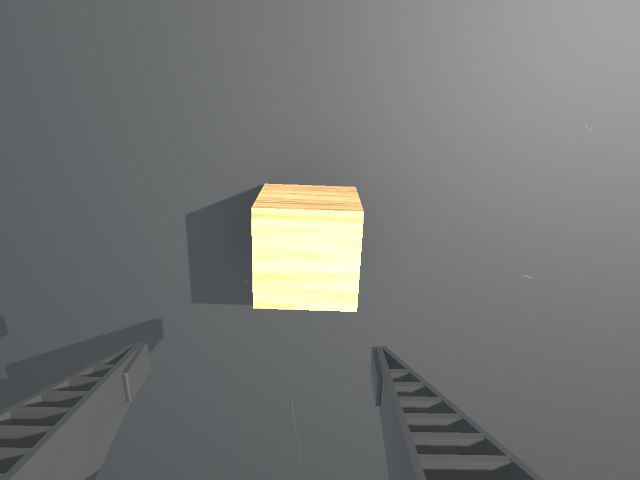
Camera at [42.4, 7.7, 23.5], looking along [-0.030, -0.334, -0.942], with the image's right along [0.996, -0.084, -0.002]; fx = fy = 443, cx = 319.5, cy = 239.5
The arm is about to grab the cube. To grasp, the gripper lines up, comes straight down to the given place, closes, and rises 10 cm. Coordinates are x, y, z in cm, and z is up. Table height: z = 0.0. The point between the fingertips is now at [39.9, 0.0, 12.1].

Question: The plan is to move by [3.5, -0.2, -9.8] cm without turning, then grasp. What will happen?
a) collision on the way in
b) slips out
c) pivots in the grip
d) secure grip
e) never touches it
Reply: a
